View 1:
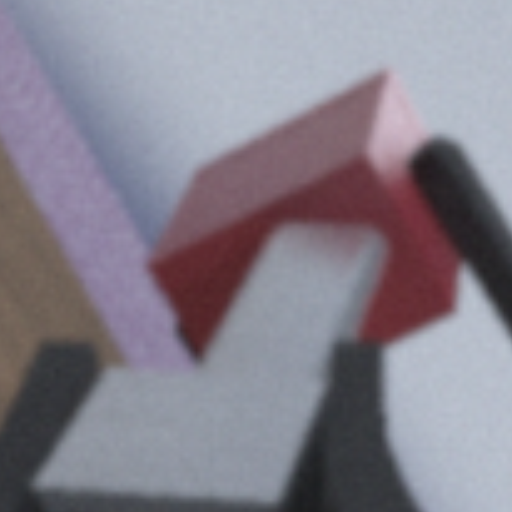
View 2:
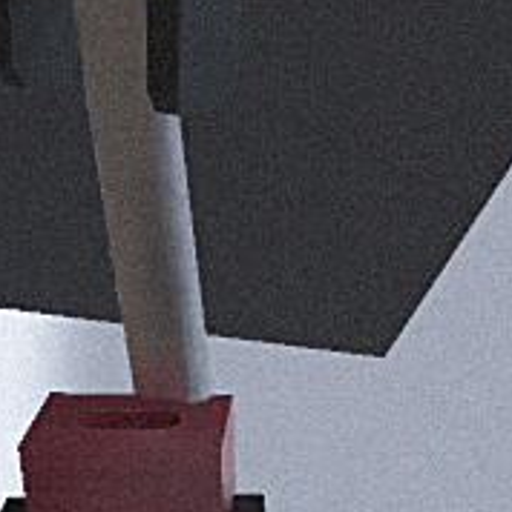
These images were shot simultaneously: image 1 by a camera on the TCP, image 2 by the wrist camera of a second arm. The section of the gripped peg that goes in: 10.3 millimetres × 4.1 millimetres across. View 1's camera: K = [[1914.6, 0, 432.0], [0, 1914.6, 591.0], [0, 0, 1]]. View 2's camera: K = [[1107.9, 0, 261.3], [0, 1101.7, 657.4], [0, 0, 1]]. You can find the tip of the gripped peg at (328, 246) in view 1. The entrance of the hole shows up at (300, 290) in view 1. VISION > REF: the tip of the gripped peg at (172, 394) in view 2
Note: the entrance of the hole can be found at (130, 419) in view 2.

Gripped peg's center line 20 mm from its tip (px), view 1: (284, 340)
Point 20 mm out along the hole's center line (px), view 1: (273, 378)
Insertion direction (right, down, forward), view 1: [0.05, -0.48, 0.87]
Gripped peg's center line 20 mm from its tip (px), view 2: (147, 213)
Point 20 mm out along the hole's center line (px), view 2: (116, 238)
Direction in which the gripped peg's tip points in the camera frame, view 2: [0.09, 0.83, 0.55]
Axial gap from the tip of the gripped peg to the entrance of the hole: 2 mm
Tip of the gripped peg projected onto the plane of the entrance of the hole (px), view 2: (173, 410)
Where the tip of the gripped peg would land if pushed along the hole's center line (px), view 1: (331, 239)

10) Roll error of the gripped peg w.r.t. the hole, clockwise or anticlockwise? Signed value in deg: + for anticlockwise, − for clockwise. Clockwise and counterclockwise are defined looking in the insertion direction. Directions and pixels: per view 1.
-28

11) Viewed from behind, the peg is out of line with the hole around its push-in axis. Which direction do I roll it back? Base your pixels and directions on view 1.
Counterclockwise

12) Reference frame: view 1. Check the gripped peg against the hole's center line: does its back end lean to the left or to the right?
Left

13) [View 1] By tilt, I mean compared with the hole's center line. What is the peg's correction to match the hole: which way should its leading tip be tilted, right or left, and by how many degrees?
Left, 3 degrees

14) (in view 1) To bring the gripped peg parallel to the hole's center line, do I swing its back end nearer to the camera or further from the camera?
Nearer

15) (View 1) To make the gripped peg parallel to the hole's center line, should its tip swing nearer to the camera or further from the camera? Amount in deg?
Further, 3 deg

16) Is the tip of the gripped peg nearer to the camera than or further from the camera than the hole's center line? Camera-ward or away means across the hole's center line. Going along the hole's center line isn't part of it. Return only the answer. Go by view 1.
Nearer

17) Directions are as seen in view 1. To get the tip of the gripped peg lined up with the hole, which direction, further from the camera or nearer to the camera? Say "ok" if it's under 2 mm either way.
Further

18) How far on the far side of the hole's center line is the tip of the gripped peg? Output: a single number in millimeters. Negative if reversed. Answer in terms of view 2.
2

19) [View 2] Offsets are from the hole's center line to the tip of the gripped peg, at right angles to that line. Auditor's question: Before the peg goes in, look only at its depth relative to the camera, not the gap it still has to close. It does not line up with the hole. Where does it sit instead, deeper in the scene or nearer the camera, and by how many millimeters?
Deeper in the scene, 2 mm
